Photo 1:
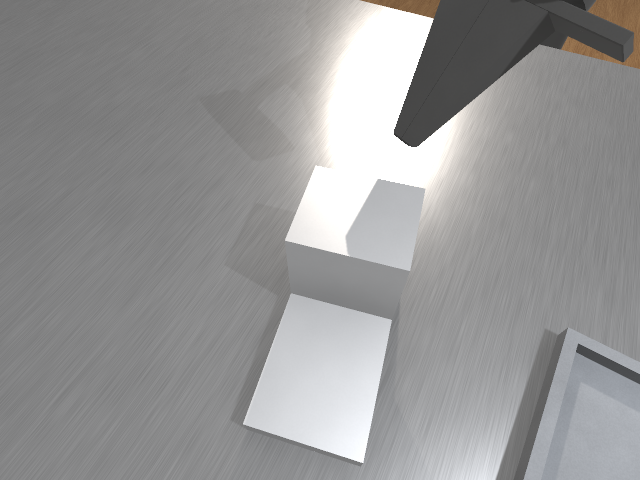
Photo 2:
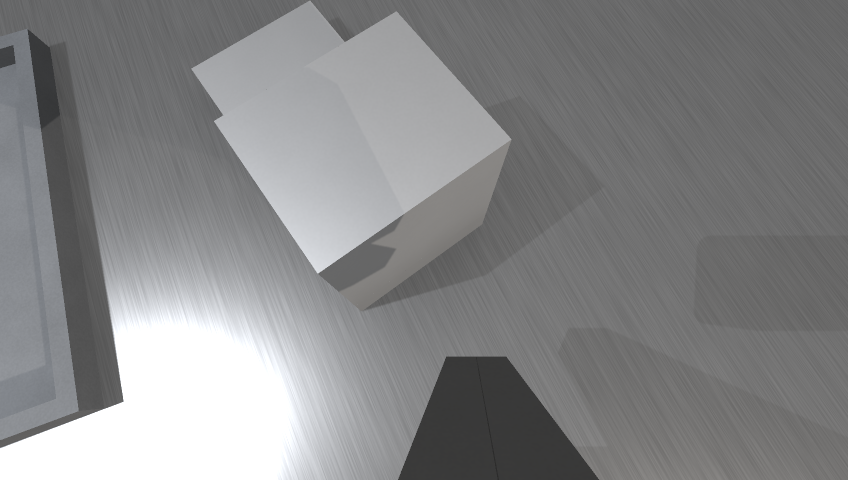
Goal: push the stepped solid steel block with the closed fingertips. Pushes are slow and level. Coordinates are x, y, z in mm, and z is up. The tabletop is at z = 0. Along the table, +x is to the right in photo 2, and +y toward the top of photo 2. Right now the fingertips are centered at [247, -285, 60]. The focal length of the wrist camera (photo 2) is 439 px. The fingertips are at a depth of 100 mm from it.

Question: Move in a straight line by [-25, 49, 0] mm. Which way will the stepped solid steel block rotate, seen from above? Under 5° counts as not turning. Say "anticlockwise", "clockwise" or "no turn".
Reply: no turn
